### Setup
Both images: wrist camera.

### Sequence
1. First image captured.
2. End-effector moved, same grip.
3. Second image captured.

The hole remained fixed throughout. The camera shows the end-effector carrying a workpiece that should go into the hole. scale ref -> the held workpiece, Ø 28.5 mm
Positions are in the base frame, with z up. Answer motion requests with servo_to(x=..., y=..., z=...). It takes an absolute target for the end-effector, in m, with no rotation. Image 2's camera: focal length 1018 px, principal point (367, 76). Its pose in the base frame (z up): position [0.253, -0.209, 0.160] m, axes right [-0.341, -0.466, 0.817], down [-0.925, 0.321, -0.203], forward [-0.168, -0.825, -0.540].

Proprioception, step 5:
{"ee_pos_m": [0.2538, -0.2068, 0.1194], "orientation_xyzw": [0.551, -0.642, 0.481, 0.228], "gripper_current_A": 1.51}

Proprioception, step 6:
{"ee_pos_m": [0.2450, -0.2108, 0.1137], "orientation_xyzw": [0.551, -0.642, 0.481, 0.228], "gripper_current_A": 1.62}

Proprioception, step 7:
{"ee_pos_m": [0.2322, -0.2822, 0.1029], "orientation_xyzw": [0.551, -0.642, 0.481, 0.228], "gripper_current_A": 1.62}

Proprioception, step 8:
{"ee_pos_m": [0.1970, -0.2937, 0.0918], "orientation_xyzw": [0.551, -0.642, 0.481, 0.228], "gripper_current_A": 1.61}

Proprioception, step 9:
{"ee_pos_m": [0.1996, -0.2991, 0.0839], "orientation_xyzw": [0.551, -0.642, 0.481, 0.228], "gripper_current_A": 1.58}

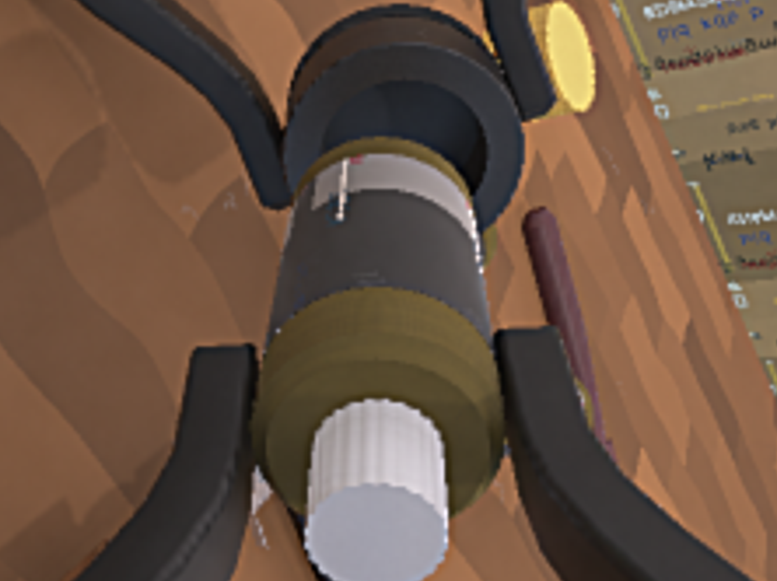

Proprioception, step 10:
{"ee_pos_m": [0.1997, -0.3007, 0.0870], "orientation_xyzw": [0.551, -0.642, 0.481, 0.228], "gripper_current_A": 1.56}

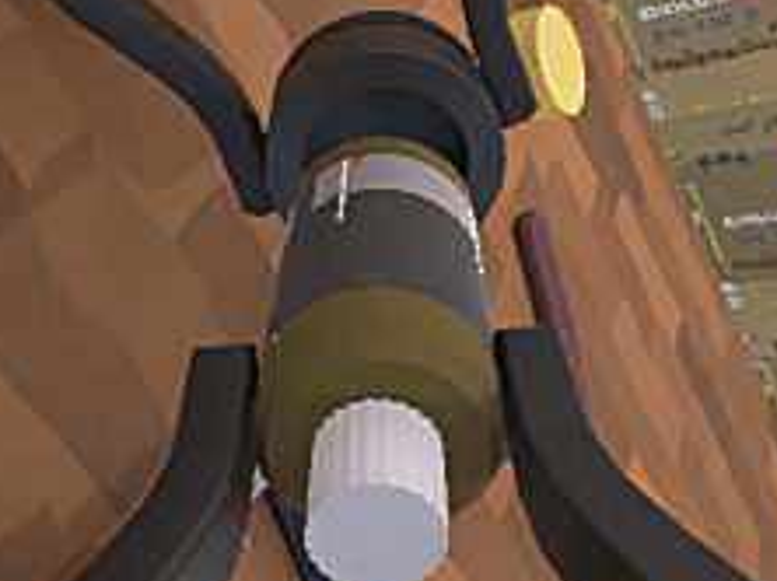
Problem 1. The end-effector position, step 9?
[0.1996, -0.2991, 0.0839]

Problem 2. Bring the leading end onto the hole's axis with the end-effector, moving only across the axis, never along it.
servo_to(x=0.1969, y=-0.3015, z=0.0874)

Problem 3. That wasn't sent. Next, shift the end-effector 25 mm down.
servo_to(x=0.1997, y=-0.3007, z=0.0620)
